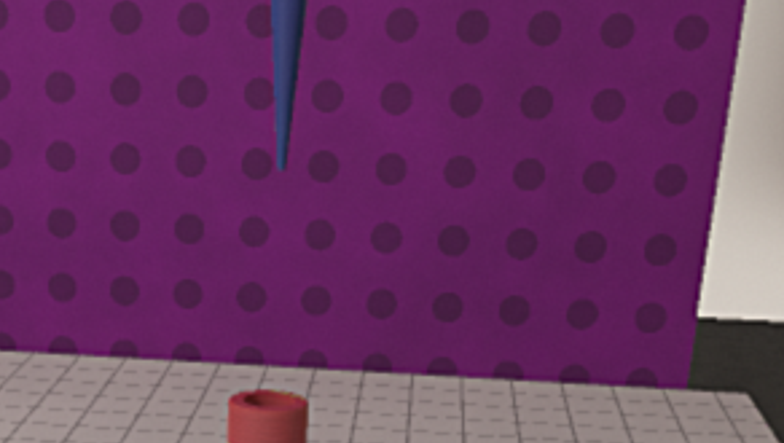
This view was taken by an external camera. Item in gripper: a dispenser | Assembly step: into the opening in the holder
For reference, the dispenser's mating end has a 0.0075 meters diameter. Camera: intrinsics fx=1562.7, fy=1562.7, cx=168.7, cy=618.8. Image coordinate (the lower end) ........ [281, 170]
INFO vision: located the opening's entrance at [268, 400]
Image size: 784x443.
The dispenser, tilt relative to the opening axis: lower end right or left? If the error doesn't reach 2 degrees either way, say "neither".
neither
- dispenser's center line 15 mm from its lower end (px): [285, 80]
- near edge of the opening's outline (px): [268, 407]
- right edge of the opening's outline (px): [295, 400]
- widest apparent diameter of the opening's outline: 52 px
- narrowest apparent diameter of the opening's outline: 14 px
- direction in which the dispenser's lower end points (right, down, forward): [-0.02, 0.92, 0.40]
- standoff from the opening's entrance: 42 mm
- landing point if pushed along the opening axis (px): [271, 400]
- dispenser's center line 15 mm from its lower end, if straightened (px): [285, 80]
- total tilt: 0 degrees
